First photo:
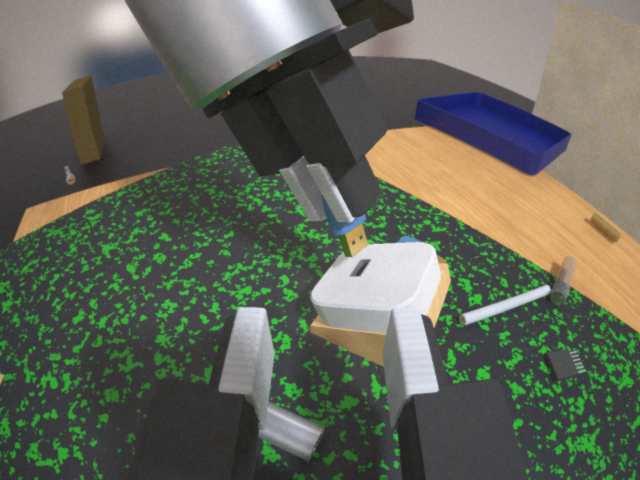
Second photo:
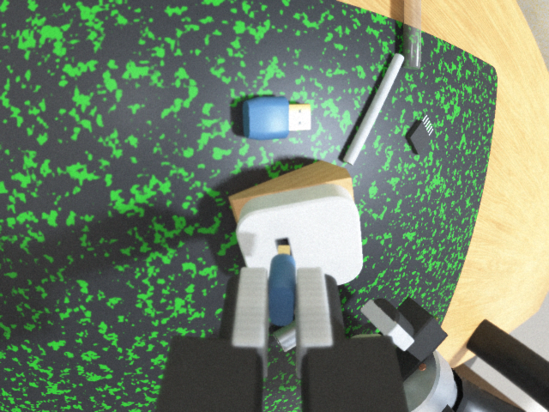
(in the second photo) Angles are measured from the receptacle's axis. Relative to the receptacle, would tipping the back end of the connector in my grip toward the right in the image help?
Yes
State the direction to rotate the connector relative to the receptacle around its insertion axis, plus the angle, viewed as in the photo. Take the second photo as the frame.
counterclockwise, 11.7°
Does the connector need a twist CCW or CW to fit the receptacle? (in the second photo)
It needs an 11.7° twist CCW.
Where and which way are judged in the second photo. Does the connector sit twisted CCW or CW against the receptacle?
It sits twisted 11.7° CW.
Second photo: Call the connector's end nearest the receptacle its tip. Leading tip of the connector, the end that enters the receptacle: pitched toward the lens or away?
Away
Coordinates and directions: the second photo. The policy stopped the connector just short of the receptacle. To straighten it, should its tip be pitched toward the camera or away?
Its tip should be pitched toward the camera.
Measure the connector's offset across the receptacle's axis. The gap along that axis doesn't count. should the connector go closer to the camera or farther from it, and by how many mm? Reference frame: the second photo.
farther from the camera, 1.9 mm
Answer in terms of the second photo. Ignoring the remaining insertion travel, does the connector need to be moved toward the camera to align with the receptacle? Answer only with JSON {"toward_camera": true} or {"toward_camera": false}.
{"toward_camera": false}
